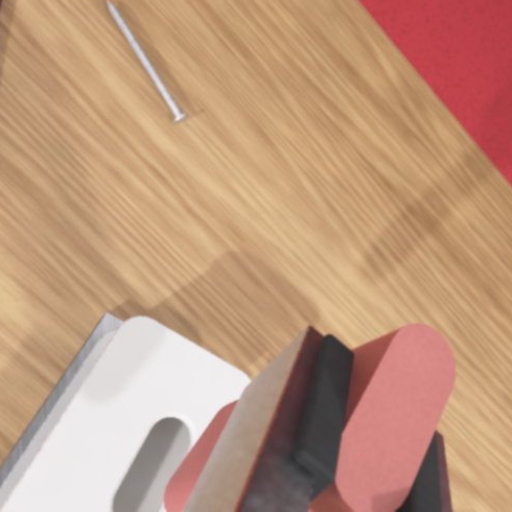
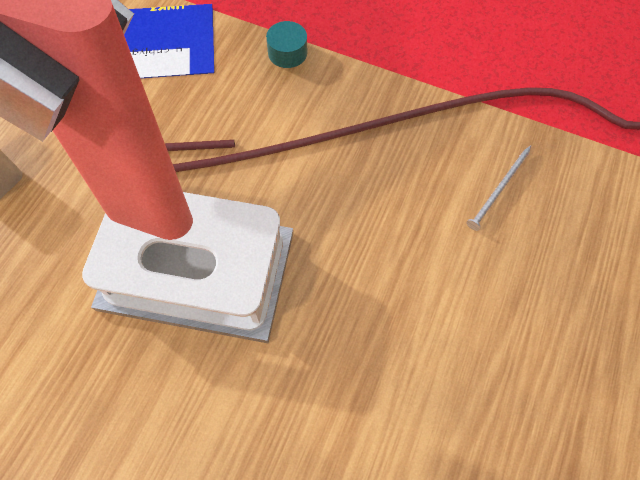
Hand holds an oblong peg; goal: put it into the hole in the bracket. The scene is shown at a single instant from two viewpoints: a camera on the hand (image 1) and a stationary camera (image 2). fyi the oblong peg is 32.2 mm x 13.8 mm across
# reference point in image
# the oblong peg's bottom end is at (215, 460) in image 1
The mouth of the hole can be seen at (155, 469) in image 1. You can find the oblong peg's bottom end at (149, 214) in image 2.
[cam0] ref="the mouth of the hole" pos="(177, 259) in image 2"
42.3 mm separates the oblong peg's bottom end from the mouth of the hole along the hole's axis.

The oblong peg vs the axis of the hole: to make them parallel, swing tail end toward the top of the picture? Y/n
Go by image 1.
no
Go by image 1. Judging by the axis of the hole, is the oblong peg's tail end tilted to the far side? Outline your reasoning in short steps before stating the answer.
Tip at (215, 460)
50 mm back along its center line: (302, 437)
If it were straight, that would be at (320, 444)
The difference has a component of 17.5 px to the near side
At about 4.35 px/mm, that's 17.5 / 4.35 = 4.0 mm
Its tail end leans asin(4.0 / 50) = 5° that way, so its tip points to the far side
Final answer: no
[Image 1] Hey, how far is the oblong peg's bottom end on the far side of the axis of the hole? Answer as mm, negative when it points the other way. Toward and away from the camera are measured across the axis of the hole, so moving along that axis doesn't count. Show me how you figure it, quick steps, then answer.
Image 1: tip at (215, 460), hole at (155, 469)
Image 2: tip at (149, 214), hole at (177, 259)
Let g be the gap along the axis, d the offset away from image 1's camera, and s the offset downward in image 1
s ≈ 0.0 mm
In image 1 it looks 14.2 mm out along the axis: 0.33 g + 0.94 d = 14.2
In image 2 it looks 18.4 mm out along the axis: 0.44 g - 0.87 d + 0.23 s = 18.4
Solving: g = 42.3 mm, d = 0.3 mm
Final answer: +0.3
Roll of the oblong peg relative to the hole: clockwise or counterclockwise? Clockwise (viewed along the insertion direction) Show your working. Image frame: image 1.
Across its tip, its midline runs from (194, 444) to (236, 476)
Matched to the hole, that would run from (191, 448) to (238, 471)
So it's rolled about 10° clockwise
Final answer: clockwise
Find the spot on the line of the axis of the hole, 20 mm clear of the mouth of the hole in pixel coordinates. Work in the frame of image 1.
(181, 465)
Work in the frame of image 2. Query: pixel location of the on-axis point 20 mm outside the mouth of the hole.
(165, 239)
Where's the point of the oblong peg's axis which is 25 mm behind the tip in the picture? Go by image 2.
(127, 171)
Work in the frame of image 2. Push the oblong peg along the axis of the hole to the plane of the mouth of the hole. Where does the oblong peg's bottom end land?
(177, 259)
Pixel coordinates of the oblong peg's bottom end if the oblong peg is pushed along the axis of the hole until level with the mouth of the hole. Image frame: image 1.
(156, 469)
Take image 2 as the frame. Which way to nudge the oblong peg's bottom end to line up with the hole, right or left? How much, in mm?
0.1 mm left
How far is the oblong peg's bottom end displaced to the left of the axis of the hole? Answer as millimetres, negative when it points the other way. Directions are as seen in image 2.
-0.1
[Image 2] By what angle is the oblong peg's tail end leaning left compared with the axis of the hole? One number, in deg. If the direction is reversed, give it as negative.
0
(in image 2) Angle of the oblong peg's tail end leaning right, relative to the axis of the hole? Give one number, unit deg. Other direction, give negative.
0
